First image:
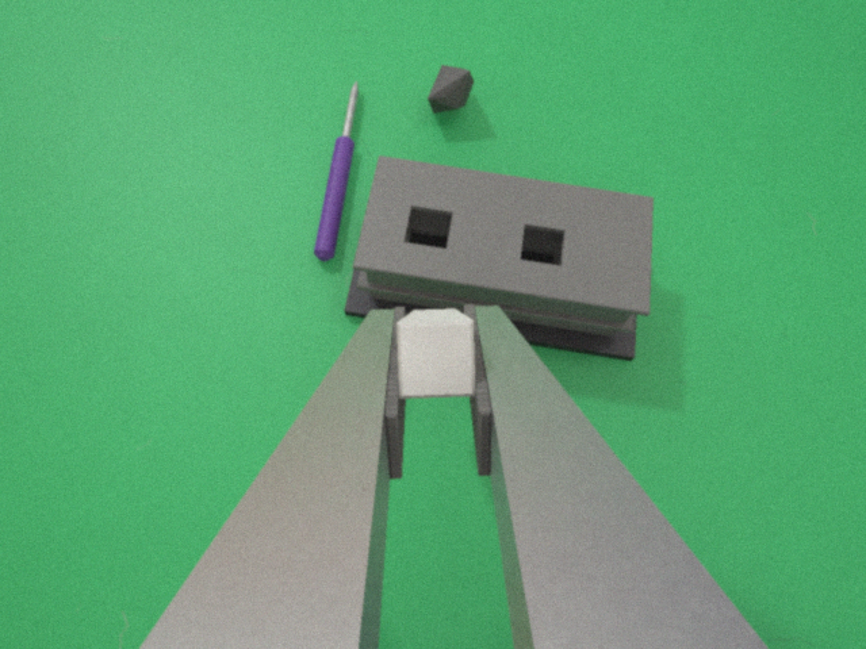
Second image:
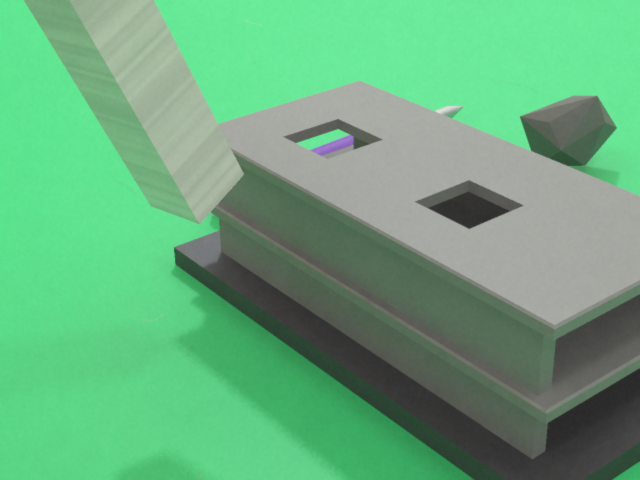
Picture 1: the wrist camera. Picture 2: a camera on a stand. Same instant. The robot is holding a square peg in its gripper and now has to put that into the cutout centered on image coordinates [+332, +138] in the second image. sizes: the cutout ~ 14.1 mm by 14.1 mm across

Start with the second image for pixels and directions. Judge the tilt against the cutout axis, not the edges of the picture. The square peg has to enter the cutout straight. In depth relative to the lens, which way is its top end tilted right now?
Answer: Toward the lens
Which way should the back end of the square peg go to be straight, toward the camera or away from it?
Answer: Away from the camera, by 16°.
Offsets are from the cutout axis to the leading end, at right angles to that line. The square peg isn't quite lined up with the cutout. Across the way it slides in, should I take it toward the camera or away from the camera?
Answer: away
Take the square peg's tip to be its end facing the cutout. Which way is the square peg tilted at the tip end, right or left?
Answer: Right
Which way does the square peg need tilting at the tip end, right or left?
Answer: Left
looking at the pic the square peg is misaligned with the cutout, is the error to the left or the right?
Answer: to the left
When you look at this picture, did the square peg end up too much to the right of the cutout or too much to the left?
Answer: left
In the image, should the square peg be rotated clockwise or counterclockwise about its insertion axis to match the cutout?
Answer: clockwise
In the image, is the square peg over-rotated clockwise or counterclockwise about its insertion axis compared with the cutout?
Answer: counterclockwise
